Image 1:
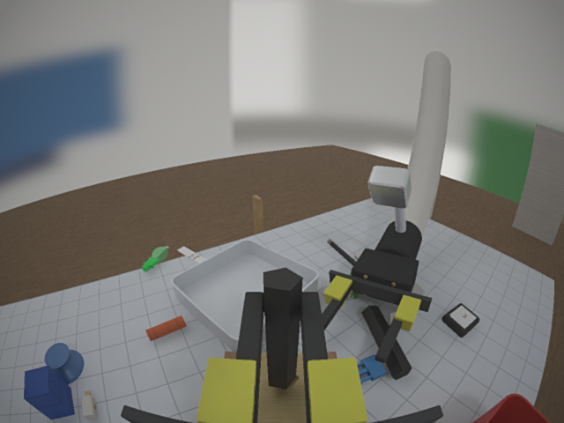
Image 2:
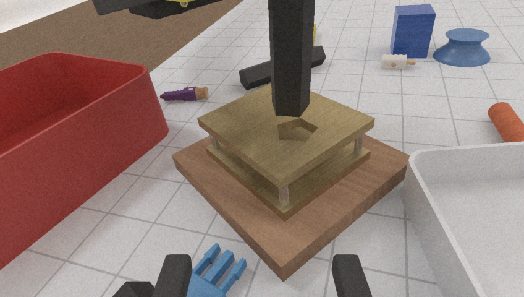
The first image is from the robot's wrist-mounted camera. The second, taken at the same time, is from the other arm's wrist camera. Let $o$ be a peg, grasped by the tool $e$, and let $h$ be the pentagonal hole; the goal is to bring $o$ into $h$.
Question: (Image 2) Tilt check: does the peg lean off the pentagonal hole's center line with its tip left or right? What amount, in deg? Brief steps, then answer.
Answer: Tip at (289, 106)
50 mm back along its center line: (290, 16)
If it were straight, that would be at (283, 14)
The difference has a component of 6.5 px right
At about 2.18 px/mm, that's 6.5 / 2.18 = 3.0 mm
Its rear end leans asin(3.0 / 50) = 3° that way, so its tip points left
So: left, 3 degrees
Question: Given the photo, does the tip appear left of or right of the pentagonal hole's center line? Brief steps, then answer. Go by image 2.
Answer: Tip at (289, 106), pentagonal hole at (296, 129)
Gap along the axis ≈ 11.8 mm
Pushed straight in, it lands at (290, 124)
Its miss has a component of 4.8 px left
Scale that way ≈ 1.74 px/mm
Offset = 4.8 / 1.74 = 2.8 mm
So: left
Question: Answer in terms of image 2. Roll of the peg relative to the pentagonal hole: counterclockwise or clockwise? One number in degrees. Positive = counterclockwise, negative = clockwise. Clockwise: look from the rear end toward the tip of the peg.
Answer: 4
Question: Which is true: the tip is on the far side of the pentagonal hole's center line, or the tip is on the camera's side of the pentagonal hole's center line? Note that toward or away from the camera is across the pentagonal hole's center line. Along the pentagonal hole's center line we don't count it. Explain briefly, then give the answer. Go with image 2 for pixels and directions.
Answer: Image 2: tip at (289, 106), pentagonal hole at (296, 129)
Image 1: tip at (280, 378), pentagonal hole at (283, 377)
Let g be the gap along the axis, d the offset away from image 2's camera, and s the offset to the right in image 2
s ≈ -2.8 mm
In image 2 it looks 13.2 mm out along the axis: 0.82 g + 0.57 d + 0.01 s = 13.2
In image 1 it looks -0.3 mm out along the axis: 0.46 g - 0.68 d + 0.58 s = -0.3
Solving: g = 11.9 mm, d = 6.1 mm
So: far side
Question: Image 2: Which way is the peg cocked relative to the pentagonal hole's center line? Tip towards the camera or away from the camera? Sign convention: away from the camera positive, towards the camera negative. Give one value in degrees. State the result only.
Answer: 4
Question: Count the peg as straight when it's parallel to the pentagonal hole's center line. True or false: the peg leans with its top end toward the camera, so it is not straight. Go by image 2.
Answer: True
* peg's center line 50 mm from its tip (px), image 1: (280, 334)
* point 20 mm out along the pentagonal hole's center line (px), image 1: (283, 365)
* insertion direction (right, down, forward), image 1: [0.00, 0.91, 0.42]
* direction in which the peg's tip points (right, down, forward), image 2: [0.05, 0.74, 0.67]
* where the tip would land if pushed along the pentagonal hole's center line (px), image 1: (280, 384)
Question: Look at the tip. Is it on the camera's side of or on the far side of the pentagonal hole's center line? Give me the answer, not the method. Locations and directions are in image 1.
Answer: camera's side
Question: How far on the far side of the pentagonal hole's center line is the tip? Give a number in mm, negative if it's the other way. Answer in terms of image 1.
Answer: -6.4
